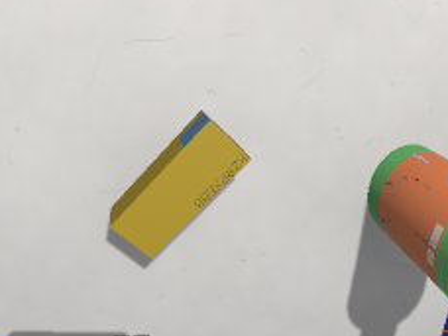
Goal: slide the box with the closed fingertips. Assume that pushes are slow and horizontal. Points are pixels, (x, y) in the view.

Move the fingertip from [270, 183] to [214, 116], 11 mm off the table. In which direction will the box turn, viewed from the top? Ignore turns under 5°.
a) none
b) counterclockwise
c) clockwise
b
